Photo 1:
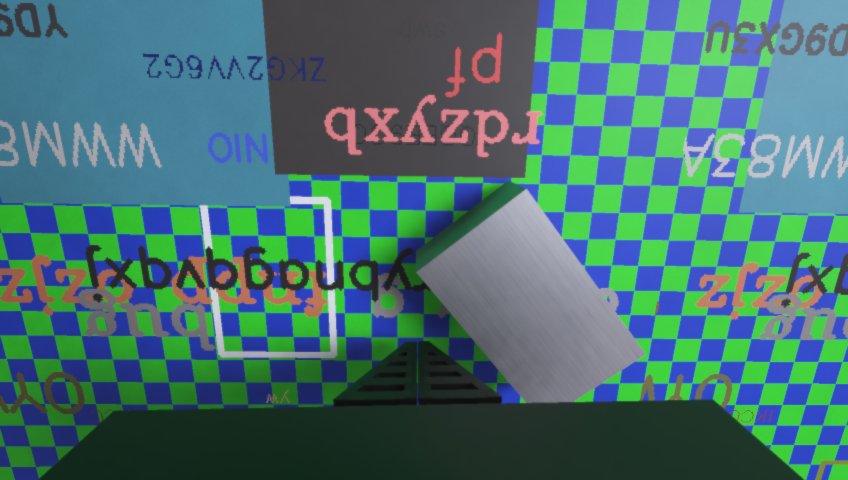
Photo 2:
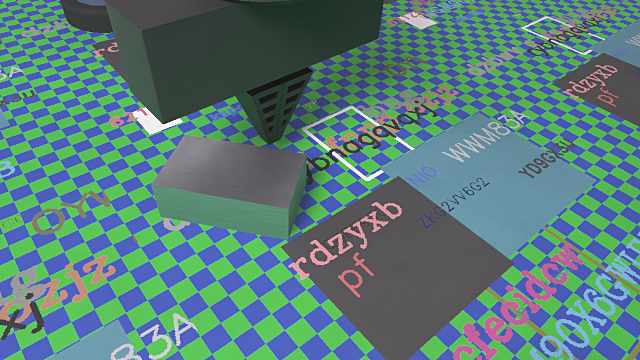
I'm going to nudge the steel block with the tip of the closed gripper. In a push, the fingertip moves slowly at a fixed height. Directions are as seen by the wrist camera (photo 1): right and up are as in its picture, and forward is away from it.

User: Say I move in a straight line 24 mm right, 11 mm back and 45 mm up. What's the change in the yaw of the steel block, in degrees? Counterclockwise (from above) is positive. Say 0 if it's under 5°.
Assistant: -38

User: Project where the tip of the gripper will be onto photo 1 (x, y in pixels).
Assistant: [484, 234]

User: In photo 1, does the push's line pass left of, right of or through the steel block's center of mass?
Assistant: Left of it

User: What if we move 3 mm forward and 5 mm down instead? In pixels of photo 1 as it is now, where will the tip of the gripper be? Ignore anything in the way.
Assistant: [417, 363]

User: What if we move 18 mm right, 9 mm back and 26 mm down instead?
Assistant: [465, 431]
